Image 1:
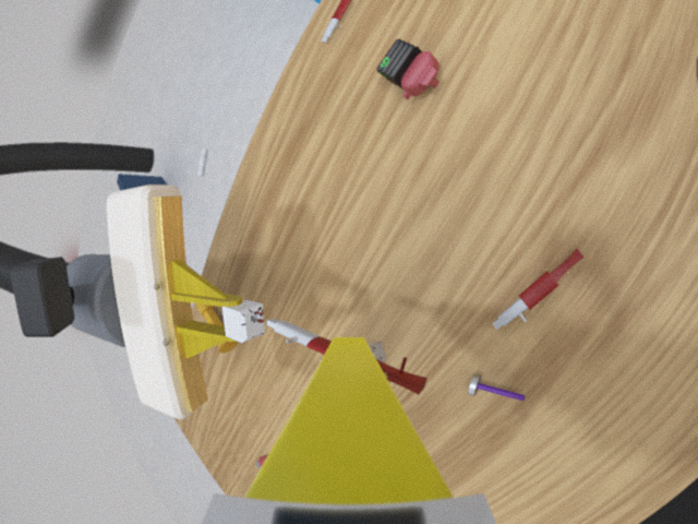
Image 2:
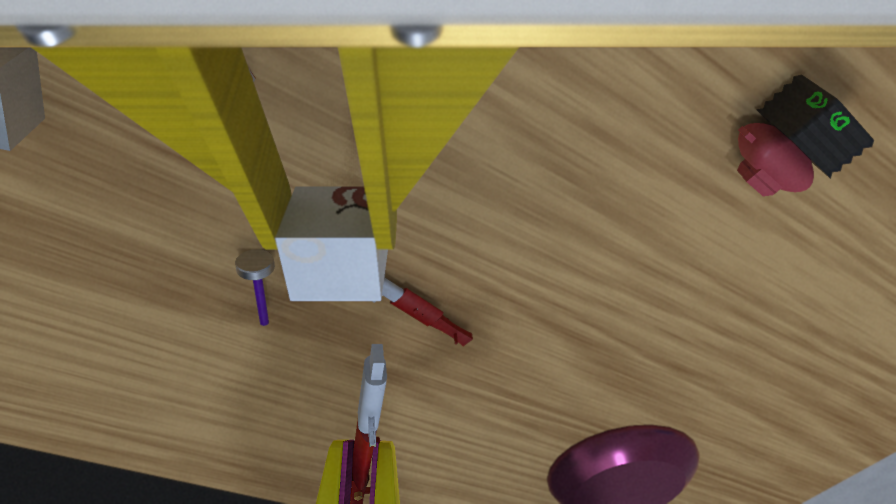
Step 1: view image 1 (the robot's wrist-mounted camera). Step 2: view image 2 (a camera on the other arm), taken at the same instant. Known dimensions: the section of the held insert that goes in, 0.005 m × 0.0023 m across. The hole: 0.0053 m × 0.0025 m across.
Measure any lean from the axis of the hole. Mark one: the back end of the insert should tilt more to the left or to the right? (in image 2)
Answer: right

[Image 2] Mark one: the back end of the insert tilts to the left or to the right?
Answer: left

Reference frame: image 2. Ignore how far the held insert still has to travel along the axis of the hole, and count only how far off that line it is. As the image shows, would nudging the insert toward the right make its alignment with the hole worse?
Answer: Yes

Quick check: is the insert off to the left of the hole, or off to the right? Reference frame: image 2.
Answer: It's off to the right.

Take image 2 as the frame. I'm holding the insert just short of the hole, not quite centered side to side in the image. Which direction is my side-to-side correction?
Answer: Leftward.

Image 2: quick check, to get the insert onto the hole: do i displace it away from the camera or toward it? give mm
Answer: away from the camera, 4.7 mm

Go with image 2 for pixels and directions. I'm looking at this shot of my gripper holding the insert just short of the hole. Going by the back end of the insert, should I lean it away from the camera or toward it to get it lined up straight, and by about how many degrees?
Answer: Toward the camera, 6°

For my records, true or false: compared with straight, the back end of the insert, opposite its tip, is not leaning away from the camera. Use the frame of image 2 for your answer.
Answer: False
